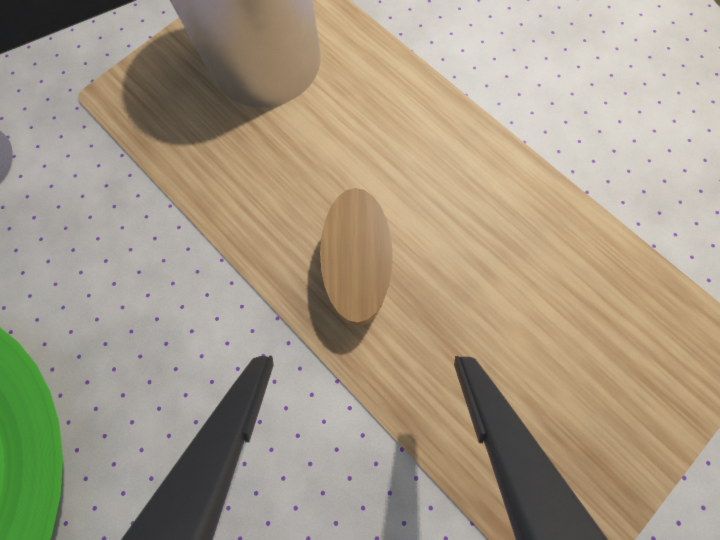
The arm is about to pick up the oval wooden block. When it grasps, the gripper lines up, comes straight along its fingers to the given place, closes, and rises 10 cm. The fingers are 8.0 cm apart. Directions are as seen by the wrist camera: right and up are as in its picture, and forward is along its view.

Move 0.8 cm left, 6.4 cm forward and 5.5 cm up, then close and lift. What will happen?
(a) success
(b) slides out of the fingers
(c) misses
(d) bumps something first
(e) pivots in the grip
a

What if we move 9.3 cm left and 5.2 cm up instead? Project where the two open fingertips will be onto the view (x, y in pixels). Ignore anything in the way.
(64, 242) and (244, 241)

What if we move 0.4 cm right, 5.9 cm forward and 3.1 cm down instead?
(303, 387) and (436, 387)

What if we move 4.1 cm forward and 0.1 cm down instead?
(290, 344) and (435, 344)

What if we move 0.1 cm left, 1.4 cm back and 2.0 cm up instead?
(263, 318) and (461, 318)
